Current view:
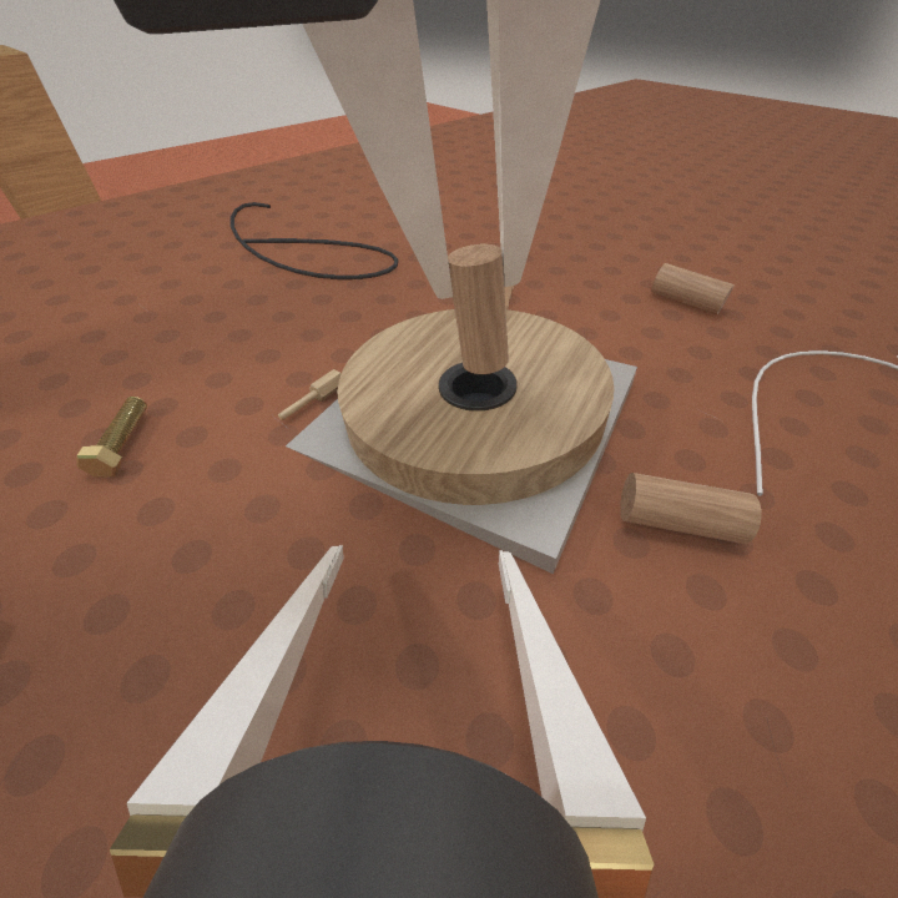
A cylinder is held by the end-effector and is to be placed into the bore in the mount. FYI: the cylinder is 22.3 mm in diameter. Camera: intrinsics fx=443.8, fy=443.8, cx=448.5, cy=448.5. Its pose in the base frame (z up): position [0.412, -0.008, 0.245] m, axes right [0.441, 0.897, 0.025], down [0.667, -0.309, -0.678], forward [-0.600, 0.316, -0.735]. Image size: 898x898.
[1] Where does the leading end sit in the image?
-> (485, 360)
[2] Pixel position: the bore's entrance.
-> (477, 382)
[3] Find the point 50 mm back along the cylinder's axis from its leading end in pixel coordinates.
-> (474, 255)
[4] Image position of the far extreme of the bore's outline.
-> (477, 367)
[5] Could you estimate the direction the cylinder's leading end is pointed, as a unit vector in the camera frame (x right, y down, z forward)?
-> [0.15, 0.71, 0.68]
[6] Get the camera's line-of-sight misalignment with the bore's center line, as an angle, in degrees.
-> 53°
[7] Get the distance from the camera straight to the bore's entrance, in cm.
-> 22.8 cm
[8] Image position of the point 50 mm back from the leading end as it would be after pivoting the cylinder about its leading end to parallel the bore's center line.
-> (487, 255)
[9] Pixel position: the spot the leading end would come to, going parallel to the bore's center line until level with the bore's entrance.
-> (485, 383)
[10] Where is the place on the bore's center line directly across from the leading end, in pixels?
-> (477, 359)
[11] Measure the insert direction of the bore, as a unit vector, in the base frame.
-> [0.07, 0.05, -1.00]
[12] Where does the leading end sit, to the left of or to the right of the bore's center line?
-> right
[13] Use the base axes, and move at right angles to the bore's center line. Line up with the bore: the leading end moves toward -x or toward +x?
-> -x
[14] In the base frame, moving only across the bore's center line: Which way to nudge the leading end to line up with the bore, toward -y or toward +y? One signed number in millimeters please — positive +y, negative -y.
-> -3
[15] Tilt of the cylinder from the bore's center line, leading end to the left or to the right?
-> right
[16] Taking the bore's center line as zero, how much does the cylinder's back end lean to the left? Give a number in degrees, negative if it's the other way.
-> 6
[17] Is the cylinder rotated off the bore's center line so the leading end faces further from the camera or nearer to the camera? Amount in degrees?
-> nearer, 1°
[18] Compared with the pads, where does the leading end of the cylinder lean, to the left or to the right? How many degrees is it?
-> 0°
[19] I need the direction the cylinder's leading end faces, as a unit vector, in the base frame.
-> [0.13, 0.13, -0.98]
